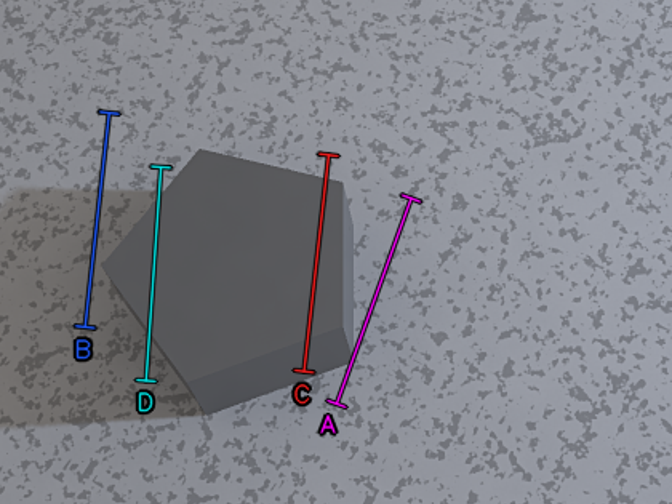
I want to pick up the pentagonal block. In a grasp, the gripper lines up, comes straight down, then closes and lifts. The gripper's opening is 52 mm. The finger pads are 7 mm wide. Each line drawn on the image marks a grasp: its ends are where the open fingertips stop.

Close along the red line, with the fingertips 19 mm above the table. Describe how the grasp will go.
It's held firmly, and lifts cleanly.
